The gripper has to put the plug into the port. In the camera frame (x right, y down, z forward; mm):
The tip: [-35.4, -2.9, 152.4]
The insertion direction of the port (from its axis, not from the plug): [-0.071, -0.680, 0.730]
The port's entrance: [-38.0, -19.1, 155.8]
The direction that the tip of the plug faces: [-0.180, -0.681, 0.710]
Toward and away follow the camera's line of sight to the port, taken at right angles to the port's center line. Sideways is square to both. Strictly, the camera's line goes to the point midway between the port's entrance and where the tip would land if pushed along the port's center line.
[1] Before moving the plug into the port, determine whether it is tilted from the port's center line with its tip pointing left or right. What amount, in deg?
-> 6° left
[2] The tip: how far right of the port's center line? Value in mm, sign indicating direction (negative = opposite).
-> 4
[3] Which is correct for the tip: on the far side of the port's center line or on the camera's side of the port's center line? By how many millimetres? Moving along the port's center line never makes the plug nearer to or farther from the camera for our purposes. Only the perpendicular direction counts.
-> 9 mm to the far side
